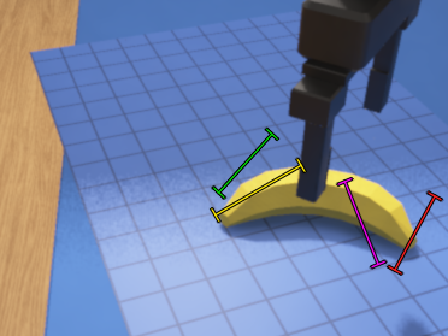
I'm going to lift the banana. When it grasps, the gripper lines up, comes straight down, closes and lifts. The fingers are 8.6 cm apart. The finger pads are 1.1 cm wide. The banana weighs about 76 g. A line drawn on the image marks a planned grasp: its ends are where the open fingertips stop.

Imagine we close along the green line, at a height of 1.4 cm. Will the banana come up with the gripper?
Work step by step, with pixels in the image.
Open fingertips: (218, 192) and (272, 134)
Way in: clear.
Between the pads: nothing. They close 0.4 cm to the side of it.
Answer: No.
